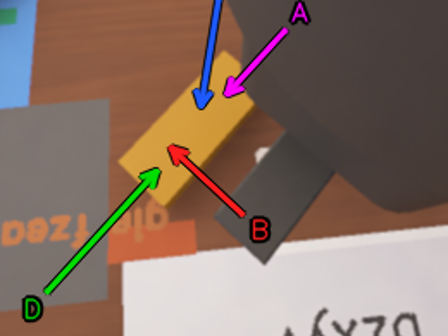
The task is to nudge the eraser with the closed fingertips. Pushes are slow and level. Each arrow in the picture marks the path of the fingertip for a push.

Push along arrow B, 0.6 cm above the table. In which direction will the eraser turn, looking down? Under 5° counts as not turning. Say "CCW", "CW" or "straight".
CW
